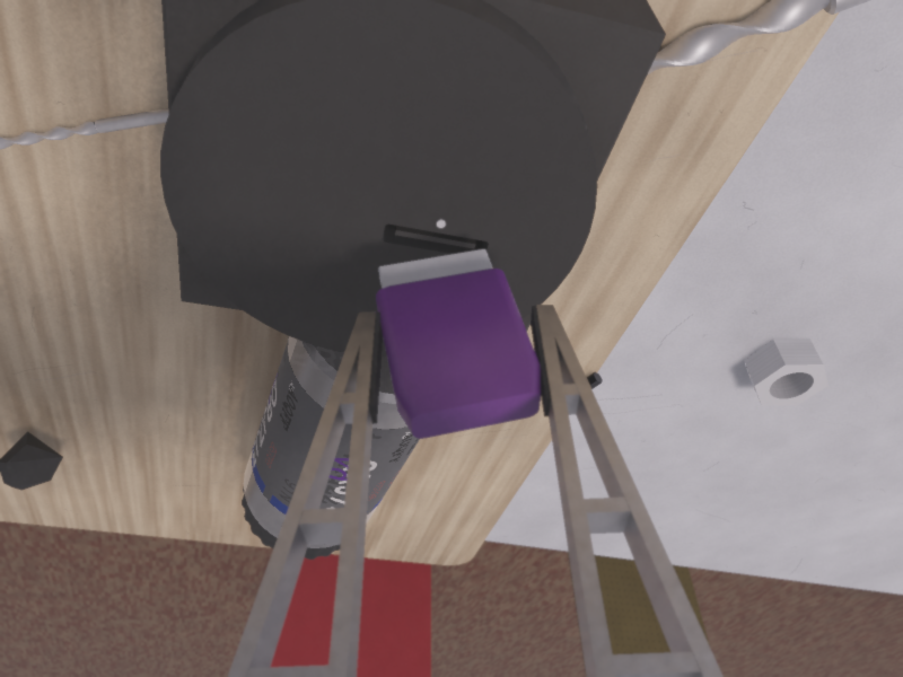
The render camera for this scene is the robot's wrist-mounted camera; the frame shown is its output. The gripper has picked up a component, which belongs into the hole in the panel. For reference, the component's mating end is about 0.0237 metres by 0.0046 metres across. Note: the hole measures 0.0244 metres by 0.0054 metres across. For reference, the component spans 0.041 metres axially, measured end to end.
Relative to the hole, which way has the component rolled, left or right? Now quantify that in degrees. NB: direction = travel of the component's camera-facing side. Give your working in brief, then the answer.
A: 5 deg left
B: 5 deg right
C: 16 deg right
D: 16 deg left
Across its tip, its midline runs from (379, 274) to (485, 256)
Matched to the hole, that would run from (379, 262) to (483, 267)
So it's rolled about 16° left
So: D
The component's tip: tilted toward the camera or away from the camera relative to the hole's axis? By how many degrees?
toward, 2 deg
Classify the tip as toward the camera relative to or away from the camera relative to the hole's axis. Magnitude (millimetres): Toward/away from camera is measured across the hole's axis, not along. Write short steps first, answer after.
Tip at (432, 264), hole at (435, 241)
Gap along the axis ≈ 10.8 mm
Pushed straight in, it lands at (432, 233)
Its miss has a component of 7.9 px toward the camera
Scale that way ≈ 3.43 px/mm
Offset = 7.9 / 3.43 = 2.3 mm
So: toward, 2.3 mm
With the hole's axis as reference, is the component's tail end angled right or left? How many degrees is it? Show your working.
Tip at (432, 264)
30 mm back along its center line: (463, 369)
If it were straight, that would be at (433, 369)
The difference has a component of 29.8 px right
At about 5.29 px/mm, that's 29.8 / 5.29 = 5.6 mm
Its tail end leans asin(5.6 / 30) = 11° that way, so its tip points left
So: right, 11 deg
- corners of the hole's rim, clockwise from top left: (385, 223), (489, 241), (483, 259), (381, 241)
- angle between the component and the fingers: 11 deg
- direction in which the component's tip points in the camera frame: [-0.21, -0.73, 0.65]
